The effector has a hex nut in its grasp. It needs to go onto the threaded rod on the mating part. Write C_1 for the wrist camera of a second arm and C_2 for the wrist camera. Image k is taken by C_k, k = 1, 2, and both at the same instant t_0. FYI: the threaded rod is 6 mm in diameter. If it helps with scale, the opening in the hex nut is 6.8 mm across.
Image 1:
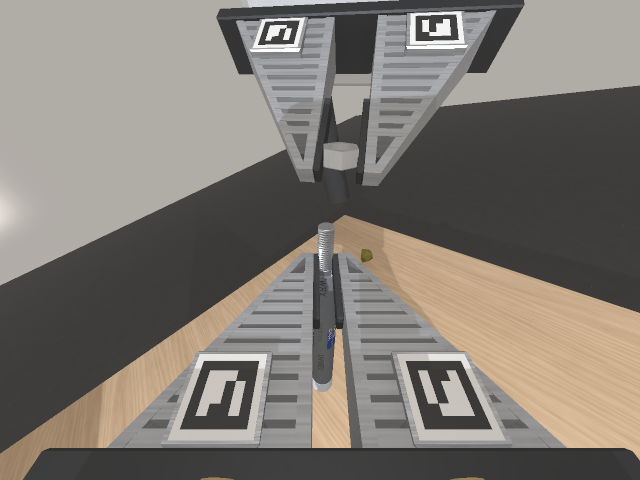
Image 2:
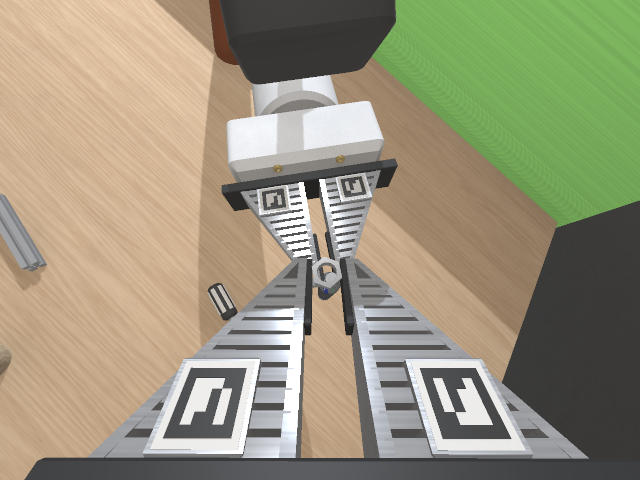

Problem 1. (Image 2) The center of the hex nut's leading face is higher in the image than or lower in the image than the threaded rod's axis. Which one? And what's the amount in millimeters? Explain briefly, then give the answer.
Leading end at [326, 274], threaded rod at [331, 278]
Gap along the axis ≈ 20.7 mm
Pushed straight on, it lands at [324, 281]
Its miss has a component of 2.5 px down in the image
Scale that way ≈ 2.24 px/mm
Offset = 2.5 / 2.24 = 1.1 mm
So: Lower, 1.1 mm
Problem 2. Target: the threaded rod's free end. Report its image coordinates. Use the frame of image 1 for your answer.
[326, 226]
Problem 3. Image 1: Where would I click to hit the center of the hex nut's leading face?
[339, 164]
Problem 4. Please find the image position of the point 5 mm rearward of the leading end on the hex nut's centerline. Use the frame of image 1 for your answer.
[340, 146]
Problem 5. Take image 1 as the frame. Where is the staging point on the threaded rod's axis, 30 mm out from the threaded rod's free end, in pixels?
[329, 130]
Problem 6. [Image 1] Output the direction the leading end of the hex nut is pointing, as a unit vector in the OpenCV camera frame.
[-0.01, 0.80, 0.59]
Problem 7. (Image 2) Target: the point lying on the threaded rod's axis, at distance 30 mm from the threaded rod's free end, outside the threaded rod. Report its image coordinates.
[337, 267]
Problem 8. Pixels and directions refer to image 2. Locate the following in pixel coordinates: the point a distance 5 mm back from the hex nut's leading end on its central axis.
[326, 272]
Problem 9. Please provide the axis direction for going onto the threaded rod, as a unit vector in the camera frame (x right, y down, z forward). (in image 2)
[0.00, 0.26, 0.96]
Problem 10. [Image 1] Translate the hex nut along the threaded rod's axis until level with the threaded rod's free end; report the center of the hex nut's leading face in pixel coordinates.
[336, 225]
